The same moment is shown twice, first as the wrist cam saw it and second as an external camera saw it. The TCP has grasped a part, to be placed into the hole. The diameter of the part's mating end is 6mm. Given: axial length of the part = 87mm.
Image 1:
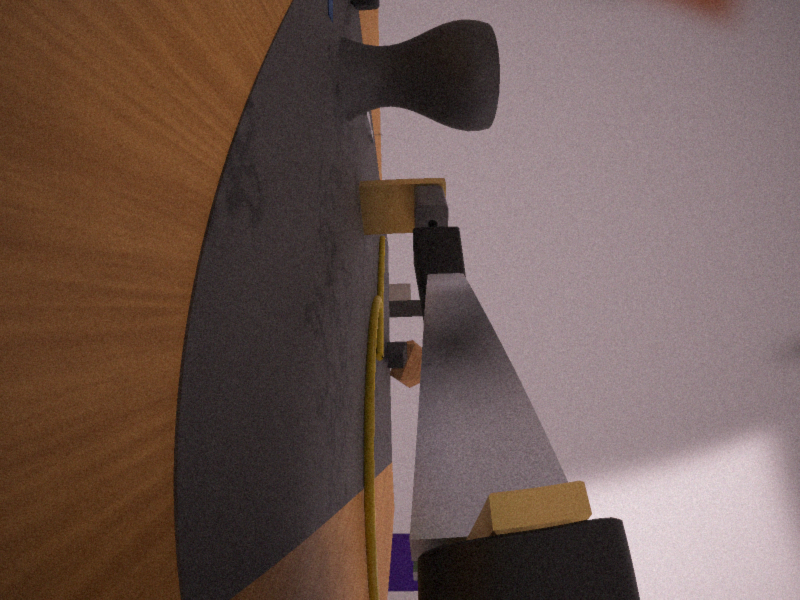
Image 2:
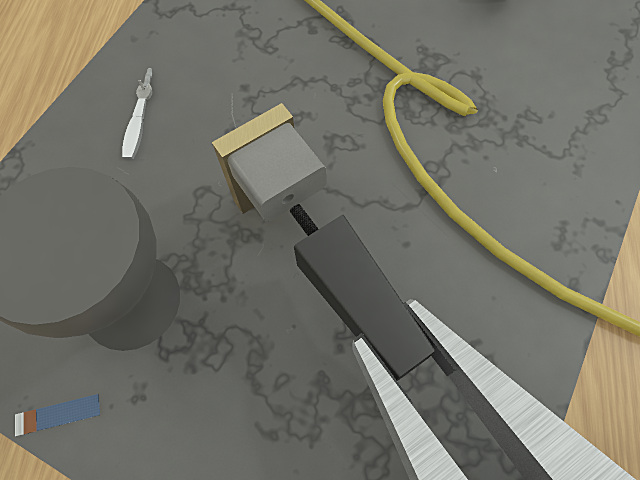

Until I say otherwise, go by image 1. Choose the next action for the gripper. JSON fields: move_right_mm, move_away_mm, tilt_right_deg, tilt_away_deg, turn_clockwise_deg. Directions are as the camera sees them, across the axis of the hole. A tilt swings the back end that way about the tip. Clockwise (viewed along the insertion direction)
{"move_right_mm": 0.0, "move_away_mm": 0.0, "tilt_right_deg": 0, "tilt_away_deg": 0, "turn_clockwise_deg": 0}
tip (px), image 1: [433, 228]
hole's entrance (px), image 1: [432, 224]
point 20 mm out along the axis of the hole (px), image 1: [435, 241]
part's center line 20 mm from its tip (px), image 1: [435, 246]
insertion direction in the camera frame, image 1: [0.00, -0.65, 0.76]
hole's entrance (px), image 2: [288, 199]
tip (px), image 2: [294, 207]
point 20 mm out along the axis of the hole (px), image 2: [312, 231]
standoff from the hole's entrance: 0.56 cm
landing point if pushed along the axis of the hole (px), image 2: [288, 199]
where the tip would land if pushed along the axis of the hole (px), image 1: [432, 224]
